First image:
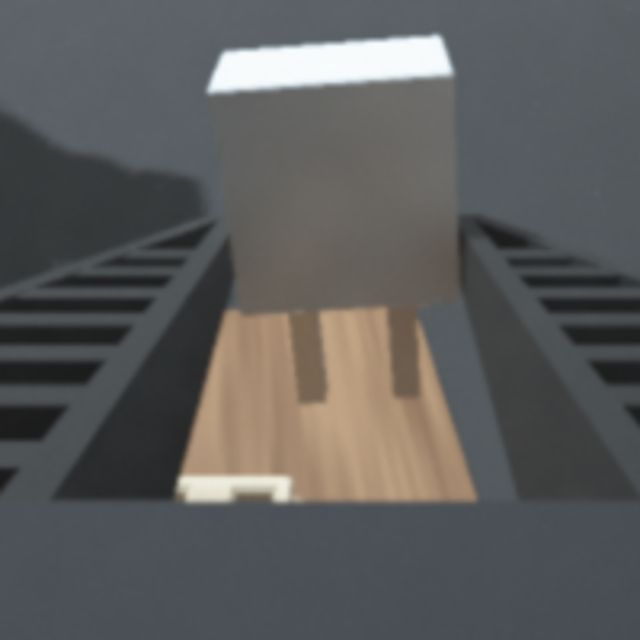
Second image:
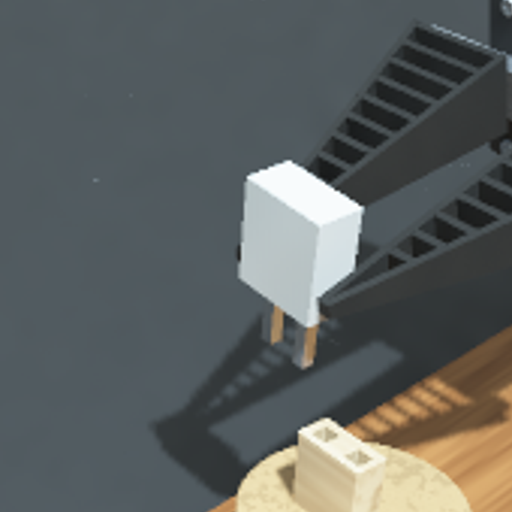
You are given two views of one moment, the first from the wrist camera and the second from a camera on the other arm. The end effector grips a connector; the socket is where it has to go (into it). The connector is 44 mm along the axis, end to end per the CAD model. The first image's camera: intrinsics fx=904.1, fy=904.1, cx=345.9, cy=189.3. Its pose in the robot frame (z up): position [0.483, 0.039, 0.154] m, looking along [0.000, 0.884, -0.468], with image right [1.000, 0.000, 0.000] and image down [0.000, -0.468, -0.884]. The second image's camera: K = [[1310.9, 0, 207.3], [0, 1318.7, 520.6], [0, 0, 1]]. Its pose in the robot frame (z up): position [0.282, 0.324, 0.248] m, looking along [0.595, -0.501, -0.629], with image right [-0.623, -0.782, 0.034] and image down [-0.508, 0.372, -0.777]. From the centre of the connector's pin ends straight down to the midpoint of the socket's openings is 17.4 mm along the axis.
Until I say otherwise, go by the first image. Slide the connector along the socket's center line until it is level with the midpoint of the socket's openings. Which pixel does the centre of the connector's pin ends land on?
[358, 490]
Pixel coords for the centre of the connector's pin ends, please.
[359, 392]
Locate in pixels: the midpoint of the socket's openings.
[208, 503]
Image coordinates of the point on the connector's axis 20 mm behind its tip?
[347, 256]
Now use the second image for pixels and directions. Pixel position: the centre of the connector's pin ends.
[286, 350]
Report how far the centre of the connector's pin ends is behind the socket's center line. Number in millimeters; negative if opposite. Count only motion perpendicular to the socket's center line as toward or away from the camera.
13
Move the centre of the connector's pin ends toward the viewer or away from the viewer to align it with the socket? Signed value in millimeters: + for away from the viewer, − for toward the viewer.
-13
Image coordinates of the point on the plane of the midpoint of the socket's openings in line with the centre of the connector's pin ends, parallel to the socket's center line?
[281, 409]
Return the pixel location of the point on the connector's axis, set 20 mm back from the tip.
[294, 282]
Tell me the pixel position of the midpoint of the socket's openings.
[342, 443]
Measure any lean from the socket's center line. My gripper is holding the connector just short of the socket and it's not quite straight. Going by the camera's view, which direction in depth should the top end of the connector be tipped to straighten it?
Away from the camera
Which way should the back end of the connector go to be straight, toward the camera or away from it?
Away from the camera, by 5°.
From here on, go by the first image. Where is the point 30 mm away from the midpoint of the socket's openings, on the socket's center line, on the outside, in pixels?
[191, 322]
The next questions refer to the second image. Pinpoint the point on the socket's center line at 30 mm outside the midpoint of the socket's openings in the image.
[354, 339]
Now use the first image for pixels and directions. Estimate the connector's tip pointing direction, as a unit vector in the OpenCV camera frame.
[0.08, 0.90, 0.43]
